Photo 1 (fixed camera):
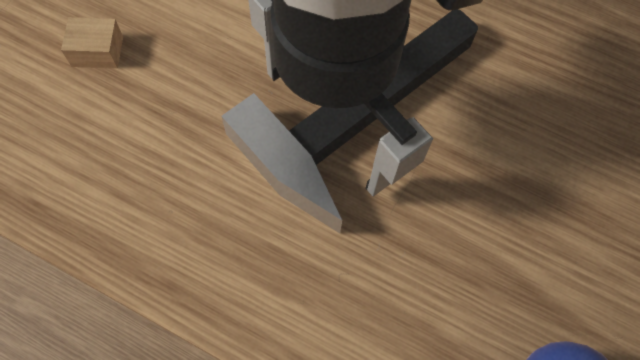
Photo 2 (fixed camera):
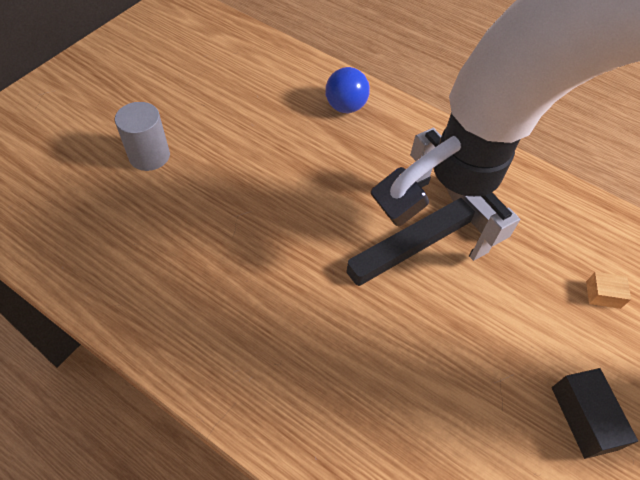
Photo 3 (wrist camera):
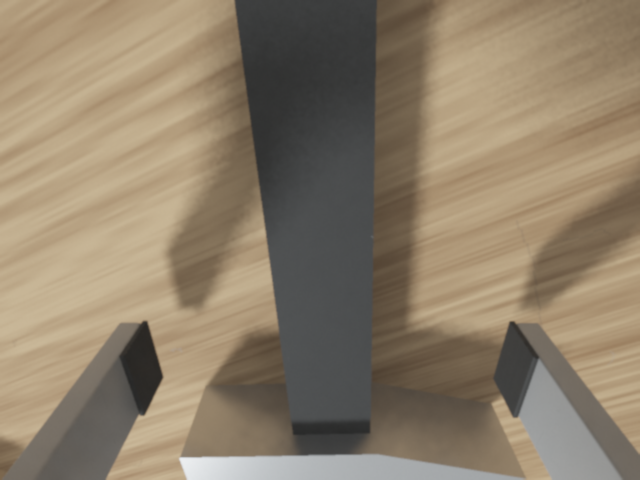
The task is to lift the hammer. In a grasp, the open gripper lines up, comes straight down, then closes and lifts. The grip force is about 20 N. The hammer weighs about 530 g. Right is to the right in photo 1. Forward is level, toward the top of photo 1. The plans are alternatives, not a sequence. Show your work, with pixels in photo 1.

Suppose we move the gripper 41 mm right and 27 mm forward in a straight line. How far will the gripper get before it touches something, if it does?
Path of the gripper's tip: [330, 124] to [388, 90]
Height above the table: 14 mm to 14 mm
Nothing is in the way.
Answer: All the way

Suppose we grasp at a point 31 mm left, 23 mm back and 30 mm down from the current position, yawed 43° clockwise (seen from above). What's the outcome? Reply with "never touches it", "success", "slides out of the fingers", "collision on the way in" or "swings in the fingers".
Open fingertips: [276, 239] and [293, 109]
Their height above the table: -16 mm
Way in: a finger hits the table at [259, 233].
Answer: collision on the way in

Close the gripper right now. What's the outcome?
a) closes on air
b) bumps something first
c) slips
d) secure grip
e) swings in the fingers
Open fingertips: [286, 73] and [378, 178]
Their height above the table: 14 mm
Way in: clear.
The fingers overlap it by 6 mm from their tips.
Width at the pads: 25 mm
Once gripped, the pads press on it head-on.
Weight: about 530 g
Center of mass: [289, 150], 34 mm horizontally from the middle of where it's gripped
The pads can hold that.
Answer: d

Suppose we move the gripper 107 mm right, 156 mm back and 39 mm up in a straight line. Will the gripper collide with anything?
Path of the gripper's tip: [330, 124] to [535, 353]
Height above the table: 14 mm to 53 mm
After 140 mm, a finger hits the ball at [552, 354].
Answer: Yes.

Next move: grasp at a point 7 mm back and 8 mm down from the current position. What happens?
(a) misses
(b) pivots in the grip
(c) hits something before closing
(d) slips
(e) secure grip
Open fingertips: [287, 87] and [377, 192]
Their height above the table: 6 mm
Way in: clear.
The fingers overlap it by 15 mm from their tips.
Width at the pads: 25 mm
Once gripped, the pads press on it head-on.
Weight: about 530 g
Center of mass: [289, 150], 30 mm horizontally from the middle of where it's gripped
The pads can hold that.
Answer: e
